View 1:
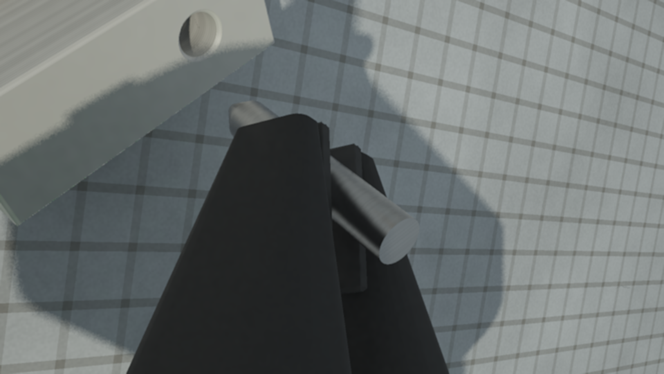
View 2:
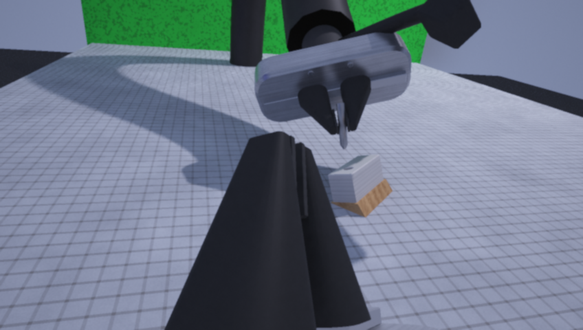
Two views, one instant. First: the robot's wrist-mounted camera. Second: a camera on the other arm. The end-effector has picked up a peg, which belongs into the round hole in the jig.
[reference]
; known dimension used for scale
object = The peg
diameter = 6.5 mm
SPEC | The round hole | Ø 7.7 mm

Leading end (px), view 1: [234, 109]
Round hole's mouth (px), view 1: [200, 35]
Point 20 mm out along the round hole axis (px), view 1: [284, 77]
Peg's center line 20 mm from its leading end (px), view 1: [313, 172]
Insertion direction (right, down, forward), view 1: [-0.72, -0.43, 0.55]
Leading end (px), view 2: [344, 149]
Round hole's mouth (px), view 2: [348, 168]
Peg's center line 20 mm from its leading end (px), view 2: [342, 124]
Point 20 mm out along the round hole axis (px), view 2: [343, 144]
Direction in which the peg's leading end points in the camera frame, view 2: [0.11, 0.99, 0.12]
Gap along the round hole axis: 15 mm
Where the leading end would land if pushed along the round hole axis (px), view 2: [347, 166]
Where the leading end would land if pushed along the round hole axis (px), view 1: [176, 76]
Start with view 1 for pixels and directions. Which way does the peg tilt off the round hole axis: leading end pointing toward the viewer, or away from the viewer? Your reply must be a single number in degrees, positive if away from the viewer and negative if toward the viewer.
6
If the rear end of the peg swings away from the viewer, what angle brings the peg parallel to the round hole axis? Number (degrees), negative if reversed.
6
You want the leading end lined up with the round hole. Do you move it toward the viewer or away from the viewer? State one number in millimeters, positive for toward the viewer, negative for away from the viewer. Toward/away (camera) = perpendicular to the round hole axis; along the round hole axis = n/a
-1
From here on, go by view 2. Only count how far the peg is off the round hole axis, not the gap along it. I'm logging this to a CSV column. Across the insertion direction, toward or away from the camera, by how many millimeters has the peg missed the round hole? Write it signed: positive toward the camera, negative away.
-8
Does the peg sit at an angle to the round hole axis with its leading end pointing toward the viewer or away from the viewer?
Toward
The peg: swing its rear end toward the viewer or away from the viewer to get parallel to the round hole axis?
Toward
